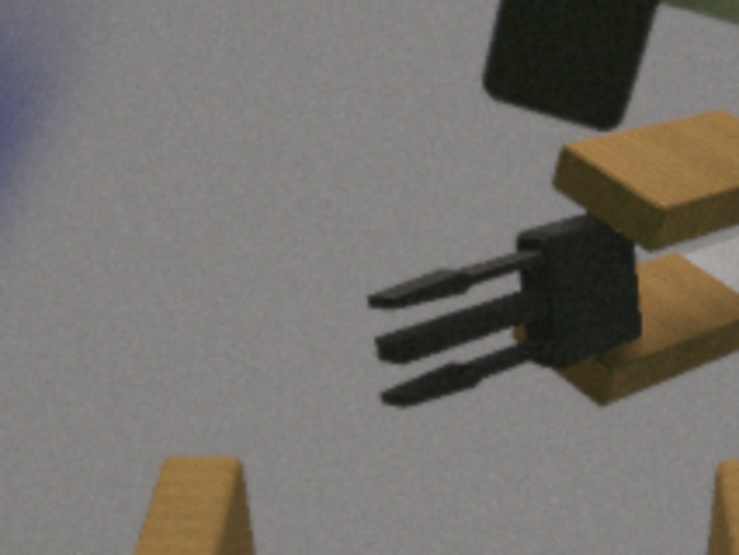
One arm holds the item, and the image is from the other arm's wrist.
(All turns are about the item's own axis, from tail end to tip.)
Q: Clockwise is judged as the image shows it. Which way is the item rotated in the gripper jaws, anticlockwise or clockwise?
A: anticlockwise
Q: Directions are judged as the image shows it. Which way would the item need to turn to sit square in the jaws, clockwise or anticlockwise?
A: clockwise
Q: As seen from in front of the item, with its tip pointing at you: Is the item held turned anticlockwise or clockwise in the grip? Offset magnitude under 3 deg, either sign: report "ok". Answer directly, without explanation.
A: anticlockwise
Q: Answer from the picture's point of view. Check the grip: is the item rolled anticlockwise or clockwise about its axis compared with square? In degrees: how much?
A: anticlockwise, 26 deg
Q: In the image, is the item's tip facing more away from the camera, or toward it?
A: toward
